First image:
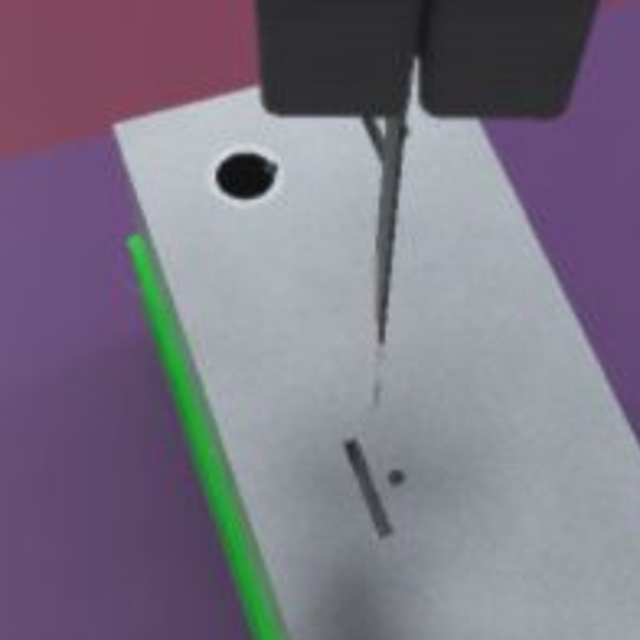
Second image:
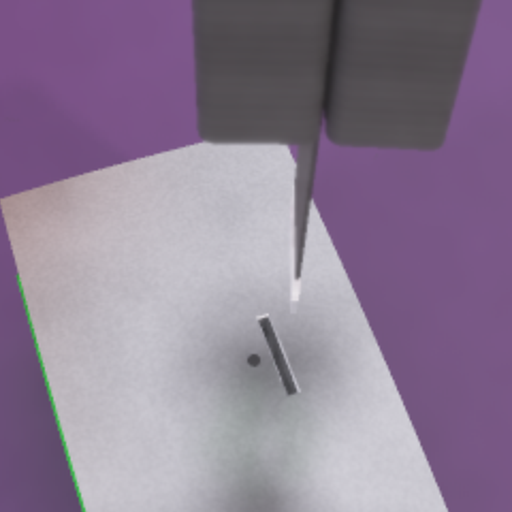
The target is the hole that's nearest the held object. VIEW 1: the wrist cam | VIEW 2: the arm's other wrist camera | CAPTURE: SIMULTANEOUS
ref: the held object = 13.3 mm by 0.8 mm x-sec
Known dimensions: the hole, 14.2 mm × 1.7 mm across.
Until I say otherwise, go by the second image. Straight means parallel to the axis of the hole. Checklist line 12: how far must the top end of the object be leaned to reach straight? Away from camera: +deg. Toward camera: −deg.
6.4°

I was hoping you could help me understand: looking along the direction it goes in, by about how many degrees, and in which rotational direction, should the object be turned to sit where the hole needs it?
19.0° counterclockwise

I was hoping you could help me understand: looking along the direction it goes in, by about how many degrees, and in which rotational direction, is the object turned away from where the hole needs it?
19.0° clockwise

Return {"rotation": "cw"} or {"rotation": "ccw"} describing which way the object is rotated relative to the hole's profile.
{"rotation": "cw"}

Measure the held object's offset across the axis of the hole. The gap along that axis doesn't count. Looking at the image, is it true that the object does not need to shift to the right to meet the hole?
Yes

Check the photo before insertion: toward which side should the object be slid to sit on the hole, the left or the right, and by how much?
The left, 0.6 mm

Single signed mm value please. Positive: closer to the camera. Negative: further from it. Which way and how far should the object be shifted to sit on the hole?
-1.4
